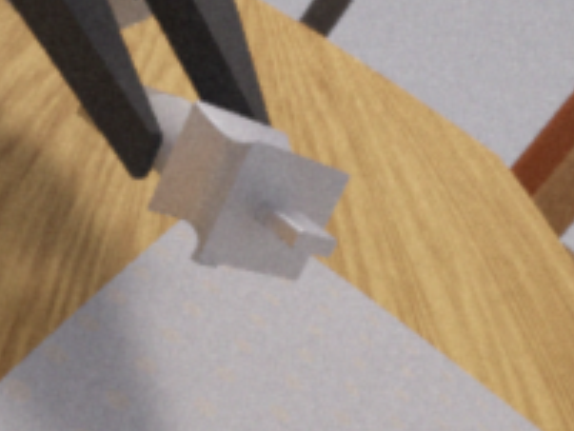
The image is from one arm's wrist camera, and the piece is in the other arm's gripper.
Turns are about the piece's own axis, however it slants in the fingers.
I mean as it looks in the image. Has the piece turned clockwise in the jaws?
yes
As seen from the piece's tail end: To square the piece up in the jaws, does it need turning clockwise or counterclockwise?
clockwise
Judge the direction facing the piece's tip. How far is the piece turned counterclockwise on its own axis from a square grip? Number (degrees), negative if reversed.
-15
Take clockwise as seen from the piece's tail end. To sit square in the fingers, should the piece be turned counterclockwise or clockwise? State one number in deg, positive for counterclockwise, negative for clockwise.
-15
